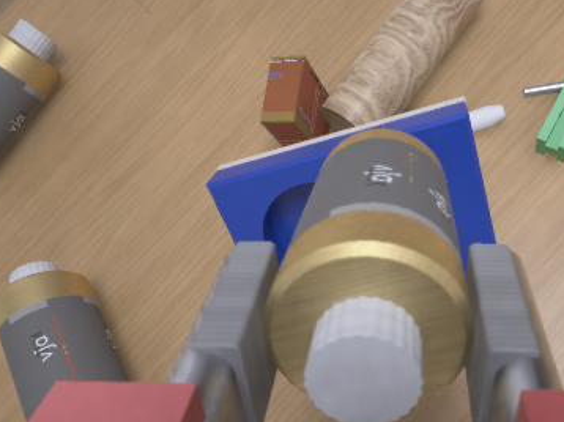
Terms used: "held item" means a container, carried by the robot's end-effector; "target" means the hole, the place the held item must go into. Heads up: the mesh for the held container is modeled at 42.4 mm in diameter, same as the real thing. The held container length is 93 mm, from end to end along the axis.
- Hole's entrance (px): (320, 236)
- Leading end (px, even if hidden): (382, 190)
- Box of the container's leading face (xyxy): [324, 133, 440, 241]
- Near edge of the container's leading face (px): (396, 135)
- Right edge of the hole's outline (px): (376, 248)
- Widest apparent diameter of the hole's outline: 116 px
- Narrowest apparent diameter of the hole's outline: 100 px
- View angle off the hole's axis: 29°
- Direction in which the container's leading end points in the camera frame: [0.04, -0.48, 0.88]
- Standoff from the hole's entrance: 1.26 cm
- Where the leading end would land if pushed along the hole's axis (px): (383, 176)
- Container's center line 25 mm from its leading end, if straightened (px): (378, 224)
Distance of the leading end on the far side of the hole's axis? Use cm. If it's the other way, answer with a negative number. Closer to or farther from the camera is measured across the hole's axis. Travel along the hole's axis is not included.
-2.91
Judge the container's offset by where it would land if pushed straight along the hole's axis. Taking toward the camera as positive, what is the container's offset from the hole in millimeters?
29.1 mm
